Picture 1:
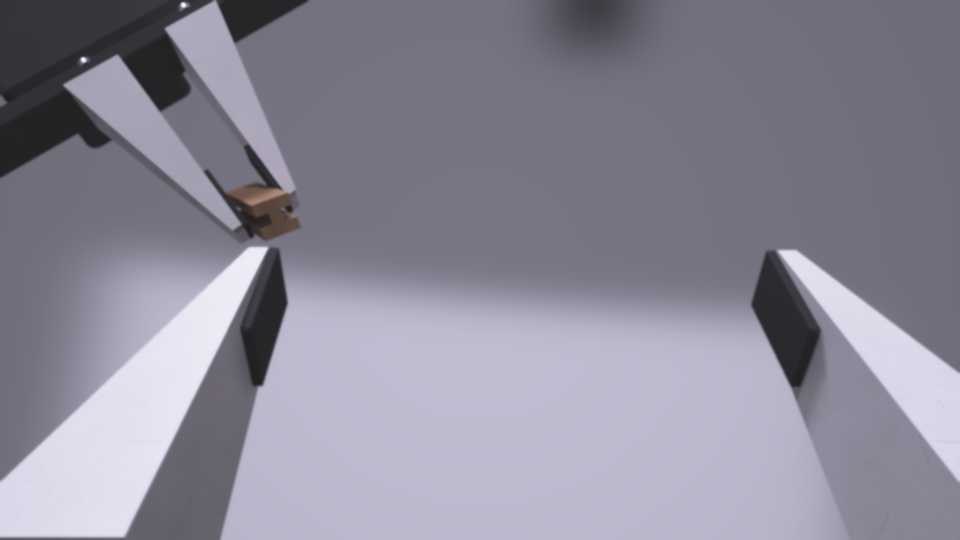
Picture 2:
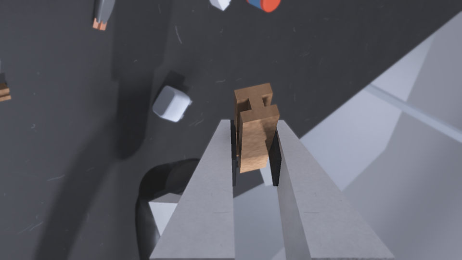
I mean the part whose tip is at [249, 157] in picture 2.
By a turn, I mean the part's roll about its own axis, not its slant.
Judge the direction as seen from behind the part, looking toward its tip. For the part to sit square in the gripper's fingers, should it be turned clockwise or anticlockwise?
clockwise

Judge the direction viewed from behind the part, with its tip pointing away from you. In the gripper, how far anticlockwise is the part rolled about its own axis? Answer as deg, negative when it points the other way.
+13

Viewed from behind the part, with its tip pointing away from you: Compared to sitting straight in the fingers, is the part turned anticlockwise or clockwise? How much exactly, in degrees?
anticlockwise, 13°

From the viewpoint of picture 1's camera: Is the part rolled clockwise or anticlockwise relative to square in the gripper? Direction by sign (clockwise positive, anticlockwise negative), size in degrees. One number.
+13
